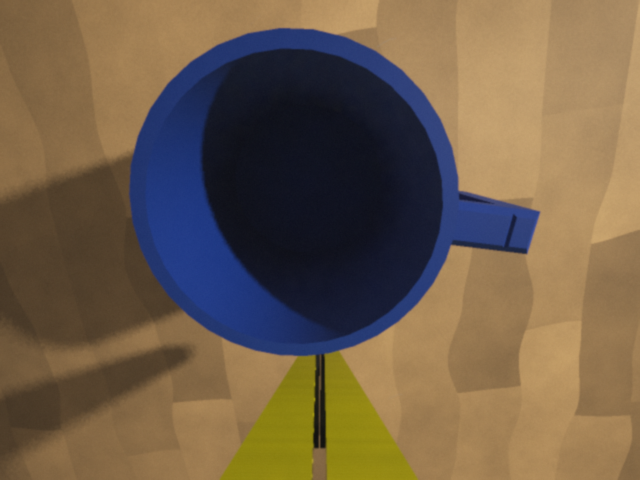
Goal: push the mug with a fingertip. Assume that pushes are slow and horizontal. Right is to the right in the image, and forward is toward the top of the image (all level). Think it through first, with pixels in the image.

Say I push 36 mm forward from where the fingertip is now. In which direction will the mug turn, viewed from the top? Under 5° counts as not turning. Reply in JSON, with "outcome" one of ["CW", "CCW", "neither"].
Center of mass: (321, 192)
Path: (320, 354) to (320, 260)
The line of the push goes through the center of mass.
That leaves almost no lever to turn it.
Answer: {"outcome": "neither"}
